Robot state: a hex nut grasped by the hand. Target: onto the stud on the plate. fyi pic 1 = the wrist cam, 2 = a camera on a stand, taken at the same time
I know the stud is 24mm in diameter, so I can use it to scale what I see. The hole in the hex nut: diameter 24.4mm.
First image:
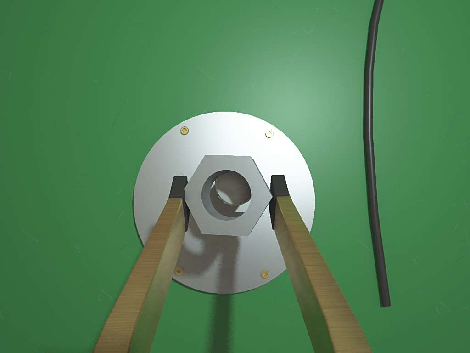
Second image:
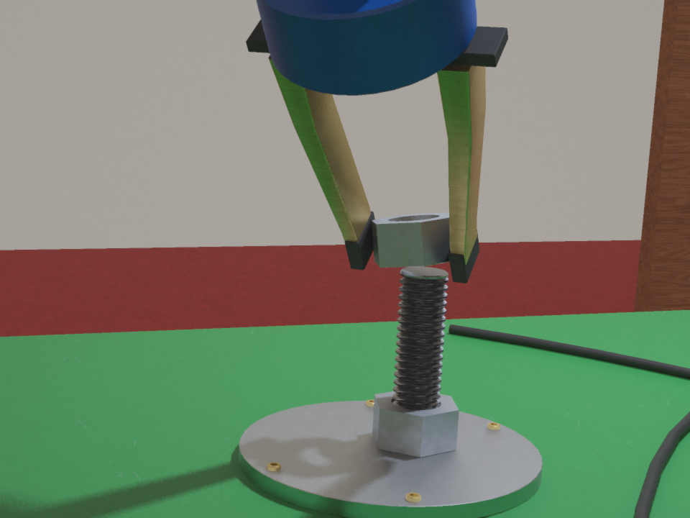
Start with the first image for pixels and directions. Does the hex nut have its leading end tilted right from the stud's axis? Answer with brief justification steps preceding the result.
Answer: Leading end at [232, 194]
20 mm back along its center line: [226, 195]
If it were straight, that would be at [232, 195]
The difference has a component of 6.3 px left
At about 2.07 px/mm, that's 6.3 / 2.07 = 3.0 mm
Its rear end leans asin(3.0 / 20) = 9° that way, so its leading end points right
Answer: yes
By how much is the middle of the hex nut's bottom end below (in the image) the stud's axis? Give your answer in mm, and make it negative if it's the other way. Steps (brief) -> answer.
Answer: Leading end at [232, 194], stud at [235, 184]
Gap along the axis ≈ 5.6 mm
Pushed straight on, it lands at [232, 194]
Its miss has a component of 9.8 px down in the image
Scale that way ≈ 1.8 px/mm
Offset = 9.8 / 1.8 = 5.4 mm
Answer: 5.4
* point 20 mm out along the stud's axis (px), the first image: [236, 184]
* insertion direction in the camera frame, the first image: [-0.02, 0.04, 1.00]
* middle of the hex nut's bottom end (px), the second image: [417, 260]
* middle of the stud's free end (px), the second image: [424, 271]
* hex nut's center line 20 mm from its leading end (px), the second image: [413, 218]
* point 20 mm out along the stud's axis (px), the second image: [427, 229]
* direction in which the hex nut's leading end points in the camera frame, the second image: [0.09, 0.99, 0.12]
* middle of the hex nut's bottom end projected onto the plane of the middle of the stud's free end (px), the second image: [416, 272]
